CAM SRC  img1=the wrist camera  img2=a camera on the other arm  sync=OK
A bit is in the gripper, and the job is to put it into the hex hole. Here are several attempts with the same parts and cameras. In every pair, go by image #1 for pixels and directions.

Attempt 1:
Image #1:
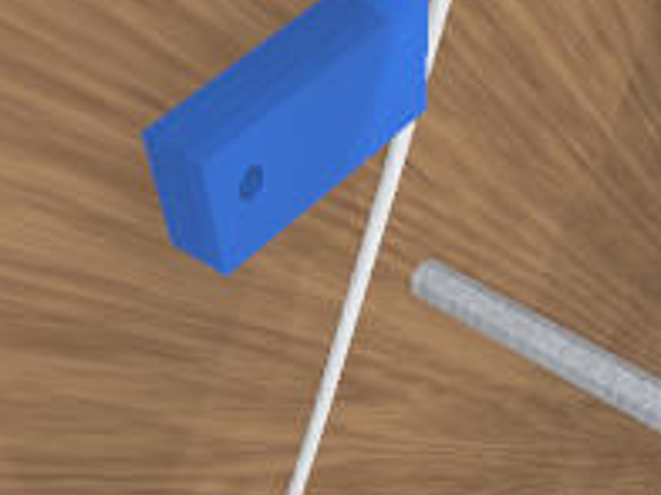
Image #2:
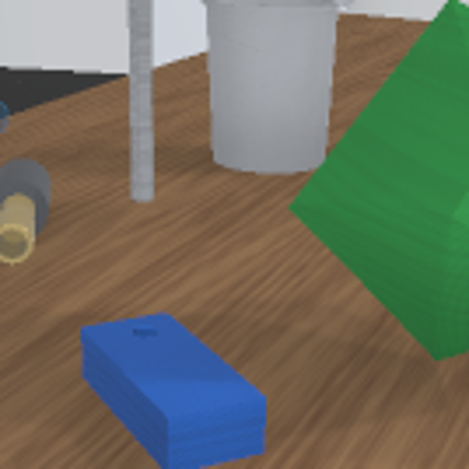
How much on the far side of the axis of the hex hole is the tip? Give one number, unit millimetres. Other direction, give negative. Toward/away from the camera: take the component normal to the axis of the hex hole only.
0.0
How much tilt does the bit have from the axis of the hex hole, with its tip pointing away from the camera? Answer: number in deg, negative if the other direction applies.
0
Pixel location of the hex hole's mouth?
(253, 184)
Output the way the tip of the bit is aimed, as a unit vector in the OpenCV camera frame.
[-0.69, -0.53, 0.49]

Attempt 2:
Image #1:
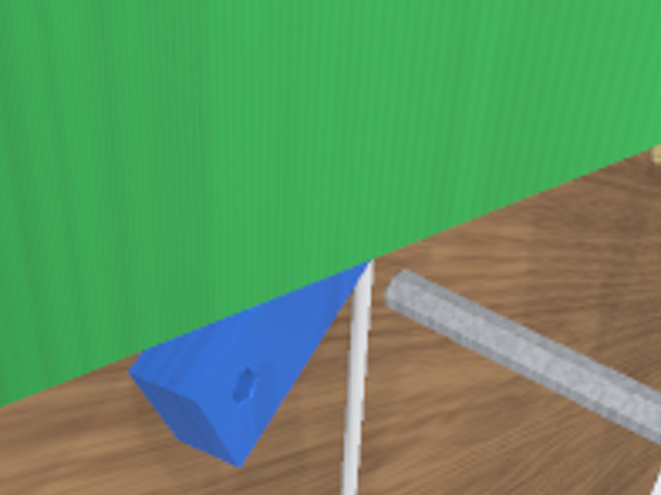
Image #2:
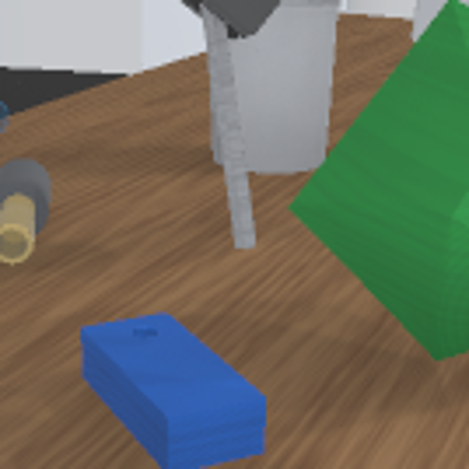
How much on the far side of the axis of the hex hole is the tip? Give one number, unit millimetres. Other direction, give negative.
-10.5
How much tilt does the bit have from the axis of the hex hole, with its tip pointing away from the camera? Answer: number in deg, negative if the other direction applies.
-3
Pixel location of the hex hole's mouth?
(245, 386)
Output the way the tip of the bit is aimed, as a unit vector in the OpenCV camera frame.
[-0.77, -0.49, 0.40]

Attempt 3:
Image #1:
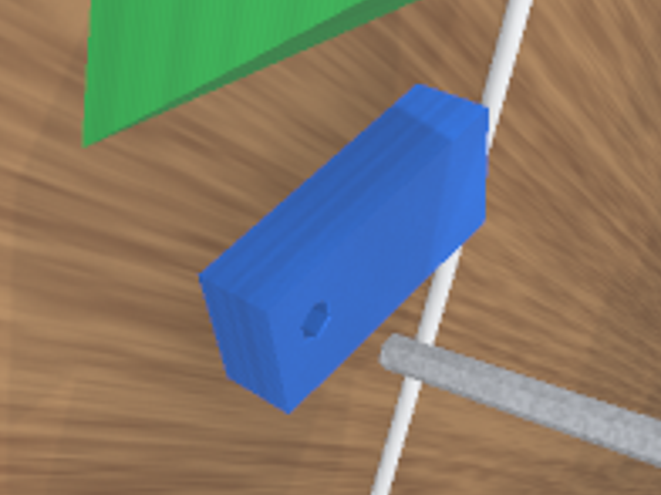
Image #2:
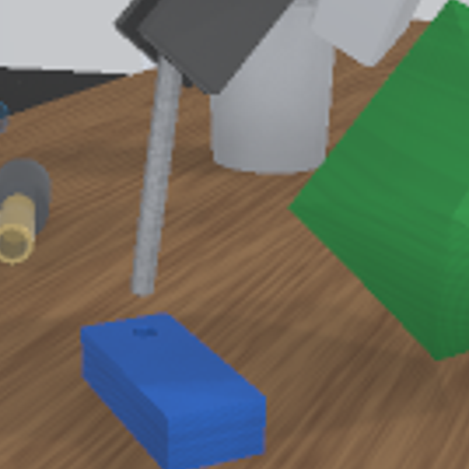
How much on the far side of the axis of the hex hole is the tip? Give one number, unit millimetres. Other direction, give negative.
2.5
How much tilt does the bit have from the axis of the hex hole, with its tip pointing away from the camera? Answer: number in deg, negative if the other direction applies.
2
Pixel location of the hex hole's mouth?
(317, 321)
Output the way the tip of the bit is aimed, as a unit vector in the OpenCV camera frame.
[-0.74, -0.36, 0.57]

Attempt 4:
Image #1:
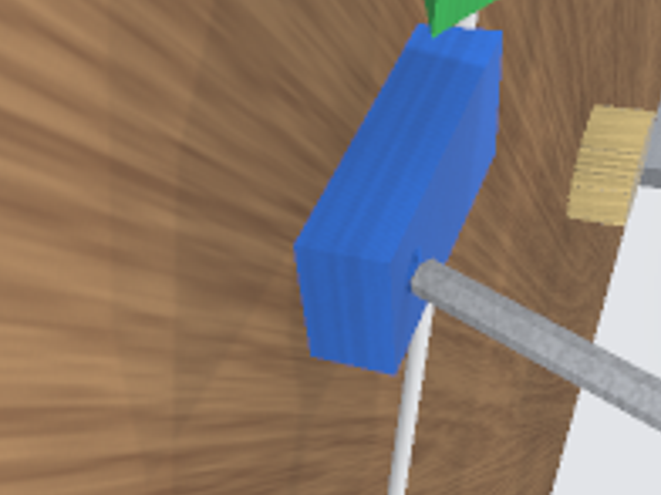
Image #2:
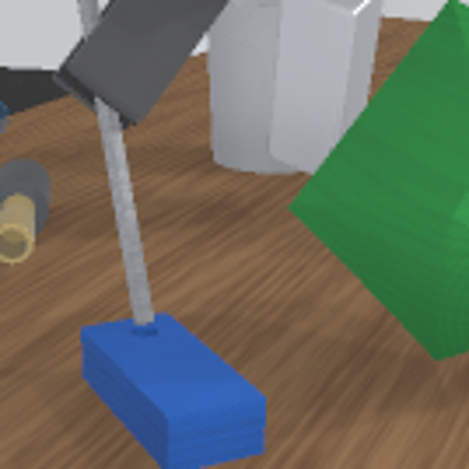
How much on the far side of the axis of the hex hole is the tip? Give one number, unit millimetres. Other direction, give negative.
-1.2
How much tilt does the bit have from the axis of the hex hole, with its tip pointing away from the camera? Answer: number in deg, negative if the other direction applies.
13
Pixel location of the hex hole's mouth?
(413, 269)
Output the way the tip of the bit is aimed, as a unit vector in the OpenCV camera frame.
[-0.69, -0.53, 0.49]

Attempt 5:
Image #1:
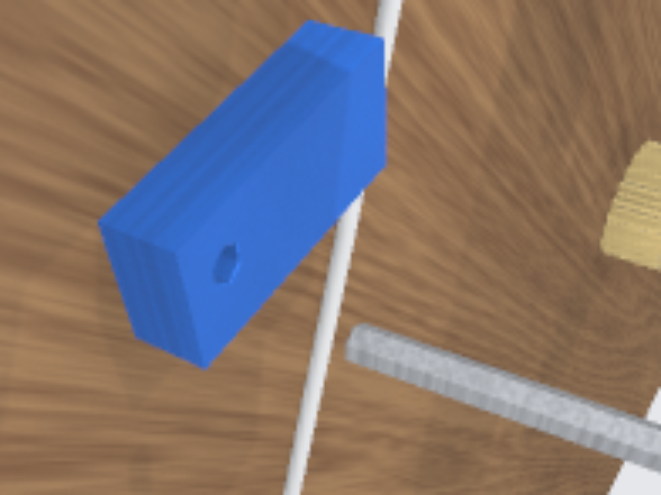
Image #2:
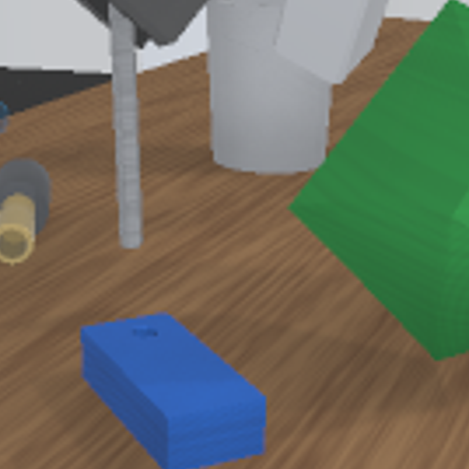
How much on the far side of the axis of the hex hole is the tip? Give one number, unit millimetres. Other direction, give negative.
0.2
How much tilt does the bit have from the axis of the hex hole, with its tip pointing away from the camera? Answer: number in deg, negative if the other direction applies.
-7
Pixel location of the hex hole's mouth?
(227, 265)
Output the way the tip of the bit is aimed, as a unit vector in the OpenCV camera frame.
[-0.87, -0.37, 0.34]
